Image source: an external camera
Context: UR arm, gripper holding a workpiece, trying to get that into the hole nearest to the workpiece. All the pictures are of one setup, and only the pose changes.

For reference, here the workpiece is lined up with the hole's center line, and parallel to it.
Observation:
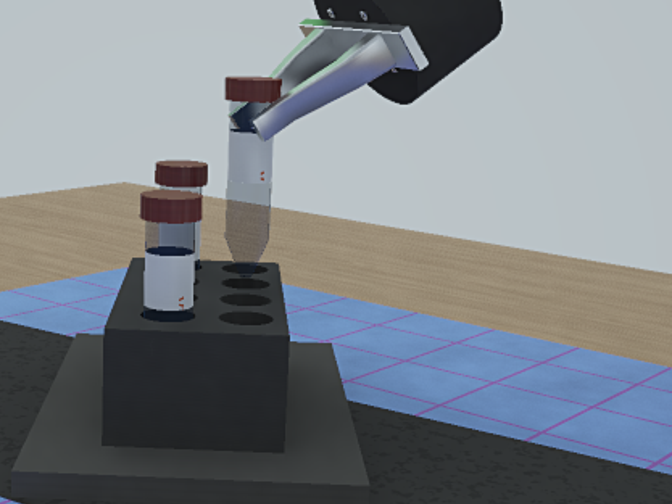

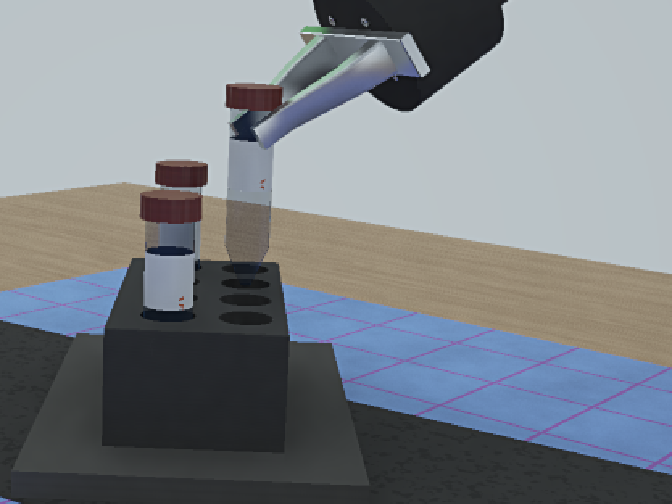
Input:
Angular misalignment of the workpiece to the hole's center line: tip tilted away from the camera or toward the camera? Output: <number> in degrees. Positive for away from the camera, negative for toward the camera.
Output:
1
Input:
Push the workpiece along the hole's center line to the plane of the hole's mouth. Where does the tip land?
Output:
(245, 284)

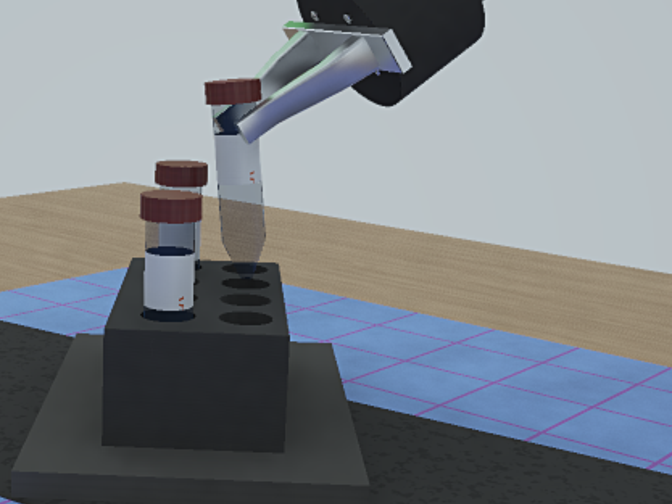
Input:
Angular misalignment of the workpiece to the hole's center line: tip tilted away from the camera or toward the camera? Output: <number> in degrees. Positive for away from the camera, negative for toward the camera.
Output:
0
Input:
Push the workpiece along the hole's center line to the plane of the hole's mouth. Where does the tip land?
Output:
(246, 283)

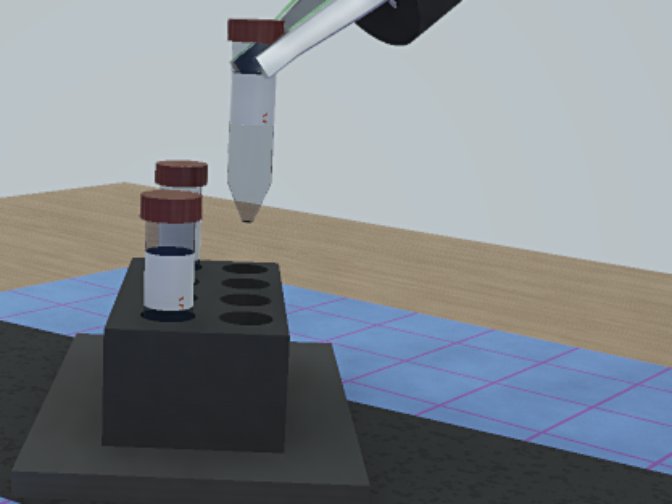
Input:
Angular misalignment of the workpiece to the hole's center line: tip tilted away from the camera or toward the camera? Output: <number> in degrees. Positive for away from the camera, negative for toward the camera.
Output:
0
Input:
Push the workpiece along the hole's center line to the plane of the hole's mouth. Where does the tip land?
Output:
(244, 283)

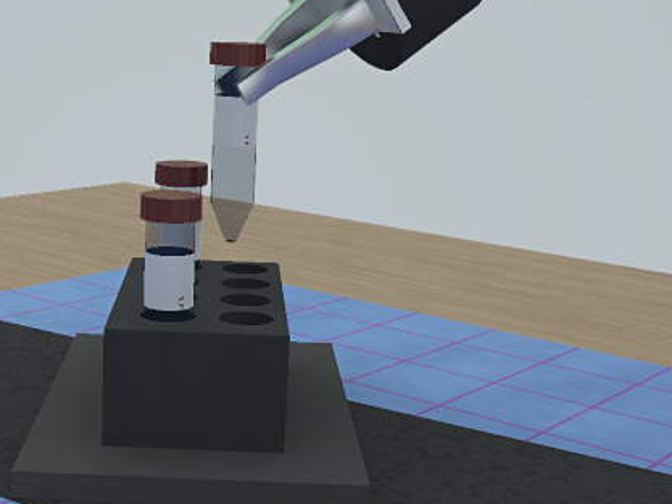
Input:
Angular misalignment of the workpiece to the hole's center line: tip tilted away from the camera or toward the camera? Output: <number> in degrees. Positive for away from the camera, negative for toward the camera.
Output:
0
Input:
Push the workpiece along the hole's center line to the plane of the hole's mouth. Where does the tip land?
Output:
(229, 279)

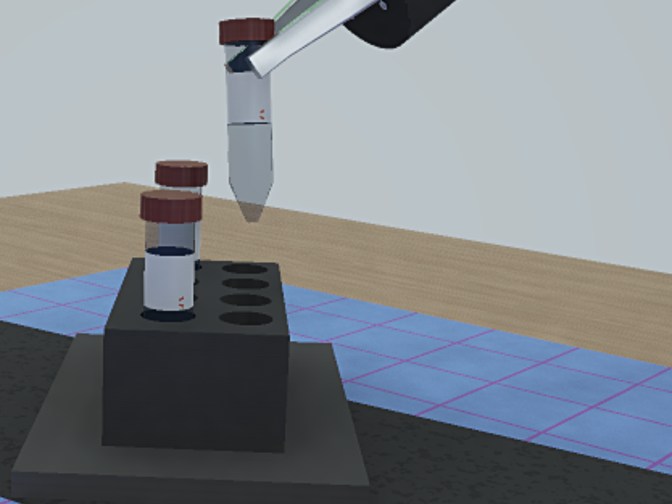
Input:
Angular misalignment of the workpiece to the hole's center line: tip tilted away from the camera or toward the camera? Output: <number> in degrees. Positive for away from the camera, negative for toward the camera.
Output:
-8
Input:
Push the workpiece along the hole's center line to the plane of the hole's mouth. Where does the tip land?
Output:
(249, 283)

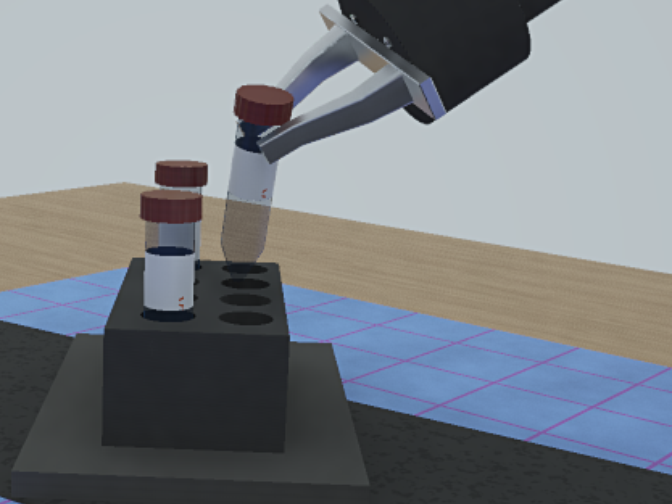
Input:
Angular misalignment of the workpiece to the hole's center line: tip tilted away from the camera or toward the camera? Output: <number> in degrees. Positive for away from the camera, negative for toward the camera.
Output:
15
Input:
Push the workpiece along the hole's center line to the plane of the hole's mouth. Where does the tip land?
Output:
(237, 282)
